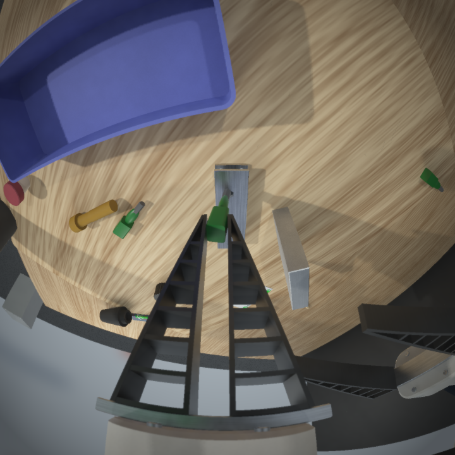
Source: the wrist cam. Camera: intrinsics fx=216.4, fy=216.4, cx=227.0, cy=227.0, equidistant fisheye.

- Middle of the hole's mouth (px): [229, 194]
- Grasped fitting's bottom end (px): [227, 191]

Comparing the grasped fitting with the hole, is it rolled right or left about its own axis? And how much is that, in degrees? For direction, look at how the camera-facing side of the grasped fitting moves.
Can't tell exactly from this view: probably between 7 degrees left and 30 degrees right. A closer look or another angle would help.
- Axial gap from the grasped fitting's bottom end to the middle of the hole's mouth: 0.6 mm
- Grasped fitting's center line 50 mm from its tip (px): [216, 228]
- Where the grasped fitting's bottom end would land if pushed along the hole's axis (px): [227, 191]
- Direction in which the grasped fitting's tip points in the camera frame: [0.14, -0.64, 0.75]

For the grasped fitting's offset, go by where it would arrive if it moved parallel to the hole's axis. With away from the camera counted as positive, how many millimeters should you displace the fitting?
3.2 mm

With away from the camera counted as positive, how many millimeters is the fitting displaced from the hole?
-3.2 mm

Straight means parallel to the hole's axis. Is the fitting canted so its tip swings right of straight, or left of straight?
Right
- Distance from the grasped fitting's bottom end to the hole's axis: 3.7 mm
